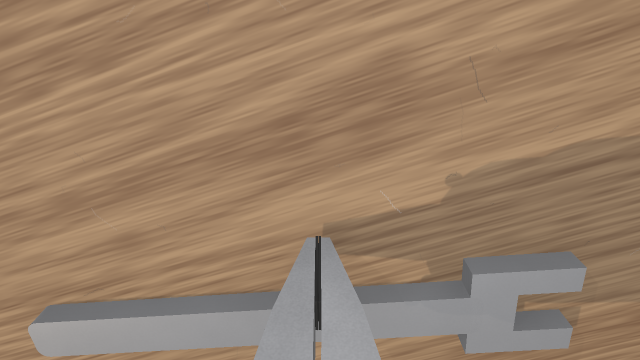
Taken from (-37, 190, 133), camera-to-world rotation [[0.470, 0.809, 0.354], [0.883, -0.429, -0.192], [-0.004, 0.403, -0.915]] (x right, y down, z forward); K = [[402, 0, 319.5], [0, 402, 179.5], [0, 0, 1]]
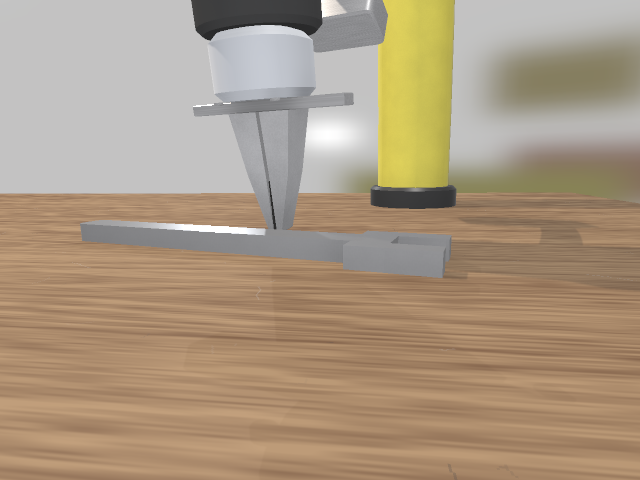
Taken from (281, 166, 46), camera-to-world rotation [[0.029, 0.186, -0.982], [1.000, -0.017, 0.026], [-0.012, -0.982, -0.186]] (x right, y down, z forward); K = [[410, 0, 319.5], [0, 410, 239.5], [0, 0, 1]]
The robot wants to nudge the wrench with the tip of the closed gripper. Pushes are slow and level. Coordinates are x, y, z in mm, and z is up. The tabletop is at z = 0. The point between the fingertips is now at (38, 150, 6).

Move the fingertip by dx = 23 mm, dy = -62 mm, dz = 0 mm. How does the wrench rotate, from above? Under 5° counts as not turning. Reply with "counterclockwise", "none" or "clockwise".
counterclockwise
